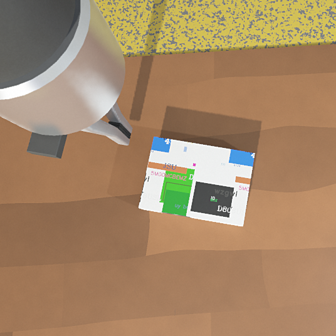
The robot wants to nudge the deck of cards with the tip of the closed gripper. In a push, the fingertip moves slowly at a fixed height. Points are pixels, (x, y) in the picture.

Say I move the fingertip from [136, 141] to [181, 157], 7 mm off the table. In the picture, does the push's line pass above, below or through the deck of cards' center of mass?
Above it

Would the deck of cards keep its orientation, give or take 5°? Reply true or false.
false
